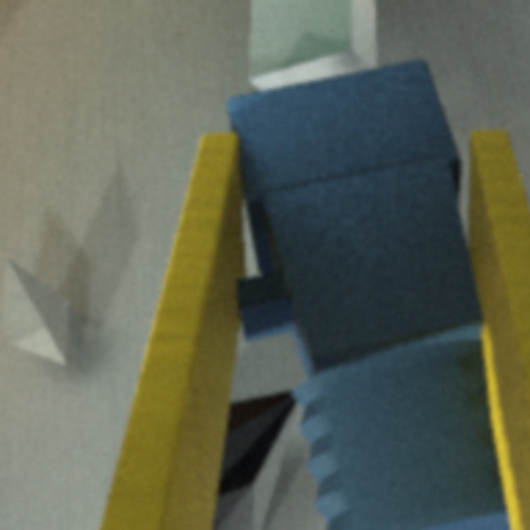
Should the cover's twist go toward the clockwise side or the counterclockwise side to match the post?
counterclockwise
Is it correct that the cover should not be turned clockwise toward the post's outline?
Yes
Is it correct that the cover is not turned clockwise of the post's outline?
No
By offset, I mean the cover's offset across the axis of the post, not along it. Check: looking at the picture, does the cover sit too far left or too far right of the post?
Too far right
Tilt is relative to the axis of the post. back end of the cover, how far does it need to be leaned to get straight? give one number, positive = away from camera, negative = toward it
+7°
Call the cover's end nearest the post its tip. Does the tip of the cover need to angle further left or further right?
Further right
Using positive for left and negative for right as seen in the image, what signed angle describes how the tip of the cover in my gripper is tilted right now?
12°
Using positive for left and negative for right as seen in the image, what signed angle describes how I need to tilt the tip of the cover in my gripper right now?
-12°
